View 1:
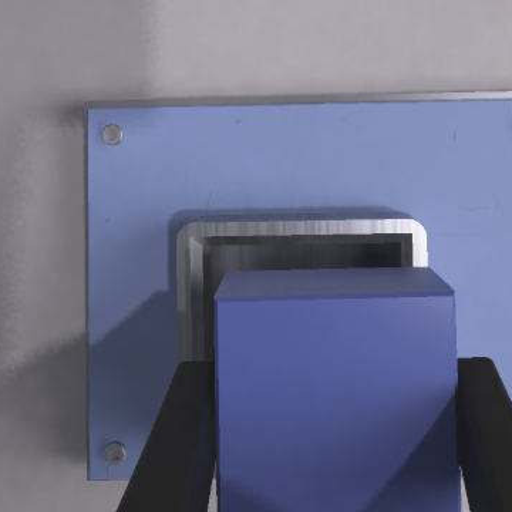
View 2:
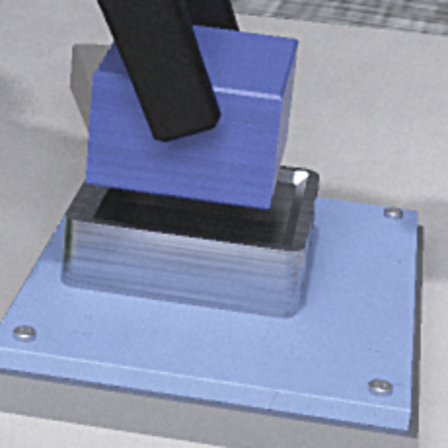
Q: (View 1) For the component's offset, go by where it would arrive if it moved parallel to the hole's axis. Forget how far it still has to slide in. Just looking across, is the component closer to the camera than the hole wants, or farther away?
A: farther away
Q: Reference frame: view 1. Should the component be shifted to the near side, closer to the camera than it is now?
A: Yes
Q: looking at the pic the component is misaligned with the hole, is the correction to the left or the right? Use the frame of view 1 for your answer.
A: to the left
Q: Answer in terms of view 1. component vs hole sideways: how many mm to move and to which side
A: 5.0 mm, left
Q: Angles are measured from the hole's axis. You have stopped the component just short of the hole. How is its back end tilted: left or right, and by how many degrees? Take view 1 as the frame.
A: Right, 3°
